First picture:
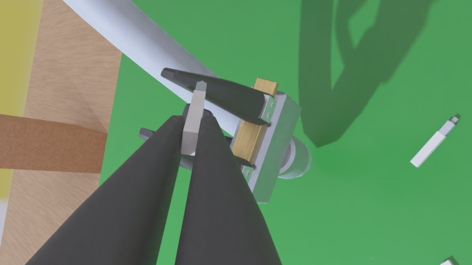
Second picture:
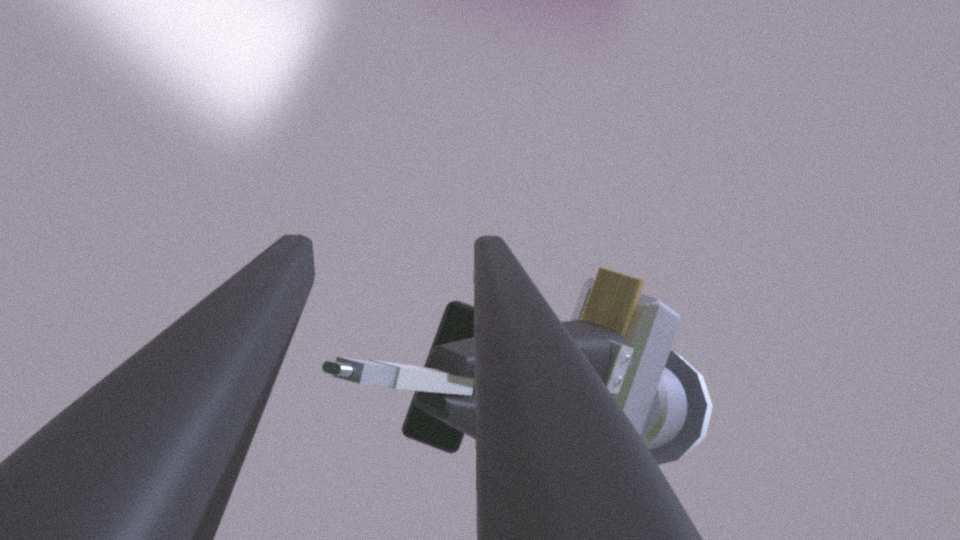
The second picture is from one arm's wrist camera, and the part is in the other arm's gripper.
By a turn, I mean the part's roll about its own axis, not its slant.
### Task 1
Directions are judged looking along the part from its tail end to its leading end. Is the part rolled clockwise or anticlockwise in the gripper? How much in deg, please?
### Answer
8 degrees clockwise
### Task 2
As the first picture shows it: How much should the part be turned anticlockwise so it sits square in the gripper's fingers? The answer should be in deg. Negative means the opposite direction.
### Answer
8
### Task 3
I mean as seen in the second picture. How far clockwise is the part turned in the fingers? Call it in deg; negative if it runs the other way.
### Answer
-8
